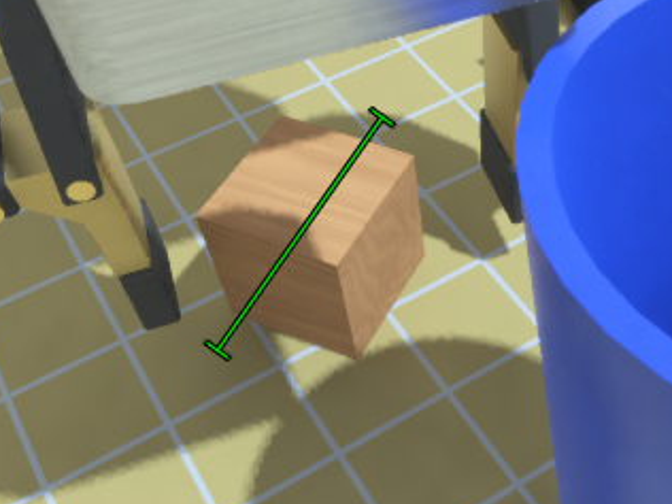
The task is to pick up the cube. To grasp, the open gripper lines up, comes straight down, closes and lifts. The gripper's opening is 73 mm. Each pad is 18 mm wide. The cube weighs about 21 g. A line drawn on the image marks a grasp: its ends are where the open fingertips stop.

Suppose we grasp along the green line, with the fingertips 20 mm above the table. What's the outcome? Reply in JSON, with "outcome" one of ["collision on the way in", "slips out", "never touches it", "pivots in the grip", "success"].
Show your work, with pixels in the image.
Open fingertips: [217, 350] and [382, 117]
Way in: clear.
The fingers overlap it by 13 mm from their tips.
Width at the pads: 33 mm
Once gripped, the pads press on it head-on.
Weight: about 21 g
Center of mass: [319, 237], 3 mm horizontally from the middle of where it's gripped
The pads can hold that.
Answer: {"outcome": "success"}
